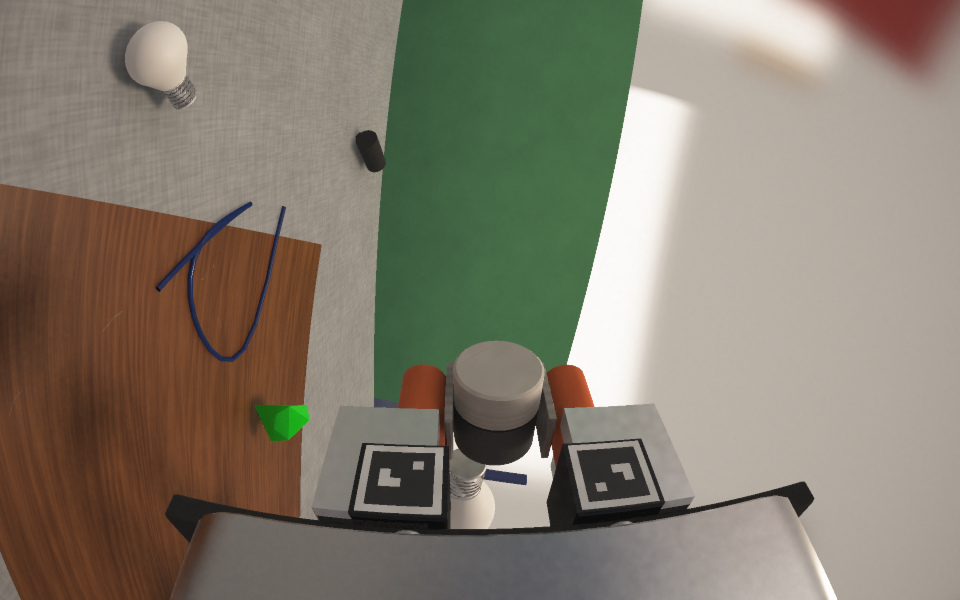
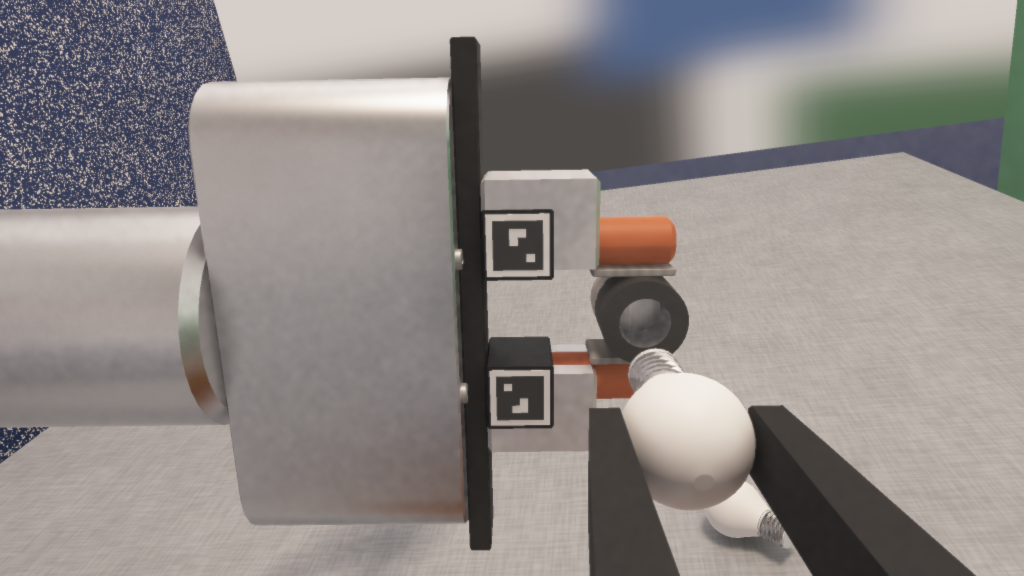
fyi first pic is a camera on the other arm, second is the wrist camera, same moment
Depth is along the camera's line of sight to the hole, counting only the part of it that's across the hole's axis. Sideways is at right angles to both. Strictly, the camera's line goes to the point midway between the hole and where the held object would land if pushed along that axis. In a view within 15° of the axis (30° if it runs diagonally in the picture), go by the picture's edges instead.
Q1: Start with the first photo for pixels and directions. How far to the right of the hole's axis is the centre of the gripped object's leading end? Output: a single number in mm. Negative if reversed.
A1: -7.0
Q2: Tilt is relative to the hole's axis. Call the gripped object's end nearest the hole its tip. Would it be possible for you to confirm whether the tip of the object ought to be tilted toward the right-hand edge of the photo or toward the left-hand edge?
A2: It ought to be tilted toward the left-hand edge.
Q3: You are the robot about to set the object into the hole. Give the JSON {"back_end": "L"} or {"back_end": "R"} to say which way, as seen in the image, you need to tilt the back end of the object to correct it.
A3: {"back_end": "R"}
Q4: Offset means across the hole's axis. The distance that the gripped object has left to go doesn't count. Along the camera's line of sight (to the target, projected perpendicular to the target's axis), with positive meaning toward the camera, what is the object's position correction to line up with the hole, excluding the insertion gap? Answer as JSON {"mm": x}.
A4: {"mm": -0.8}
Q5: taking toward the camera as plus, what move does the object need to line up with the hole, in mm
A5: -0.8 mm
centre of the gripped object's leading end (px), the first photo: (466,462)
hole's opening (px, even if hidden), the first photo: (493,434)
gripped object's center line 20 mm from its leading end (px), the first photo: (459,496)
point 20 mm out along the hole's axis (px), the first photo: (490,476)
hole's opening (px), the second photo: (645,323)
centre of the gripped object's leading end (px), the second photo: (653,370)
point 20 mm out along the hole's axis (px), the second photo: (663,353)
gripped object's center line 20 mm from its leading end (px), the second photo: (675,419)
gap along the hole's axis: 12.5 mm
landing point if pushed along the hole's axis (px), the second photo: (642,350)
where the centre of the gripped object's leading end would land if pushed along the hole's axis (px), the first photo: (467,434)
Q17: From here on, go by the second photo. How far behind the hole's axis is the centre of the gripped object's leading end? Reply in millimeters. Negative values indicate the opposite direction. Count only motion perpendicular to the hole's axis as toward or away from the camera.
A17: +6.0
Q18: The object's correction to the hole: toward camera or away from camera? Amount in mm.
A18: Toward camera, 6.0 mm.
